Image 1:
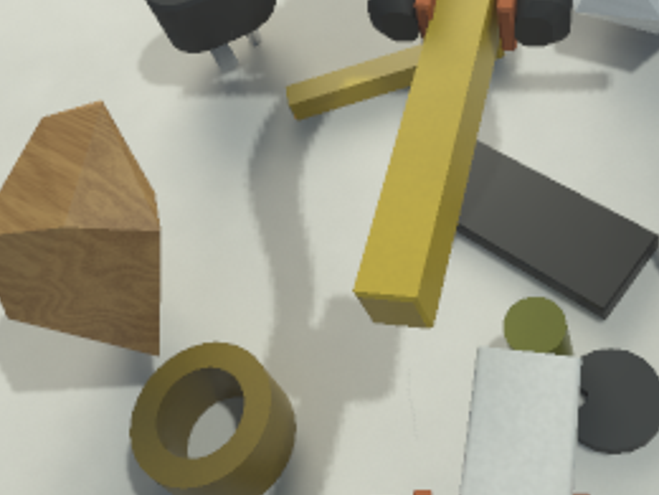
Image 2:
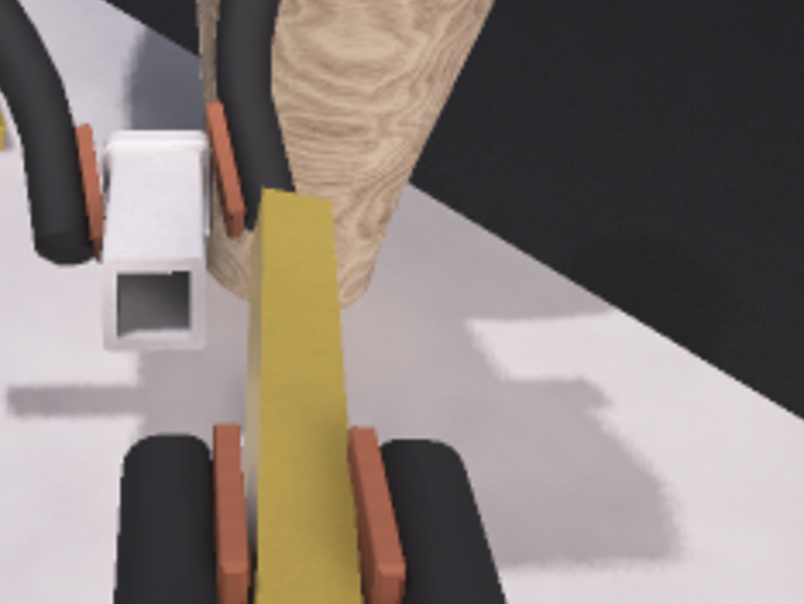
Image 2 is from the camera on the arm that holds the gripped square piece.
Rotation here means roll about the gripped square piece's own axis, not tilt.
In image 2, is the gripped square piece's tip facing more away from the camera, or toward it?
away
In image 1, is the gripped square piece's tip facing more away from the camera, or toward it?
toward
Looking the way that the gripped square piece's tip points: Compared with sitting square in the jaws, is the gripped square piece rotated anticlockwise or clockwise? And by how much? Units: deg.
8° clockwise
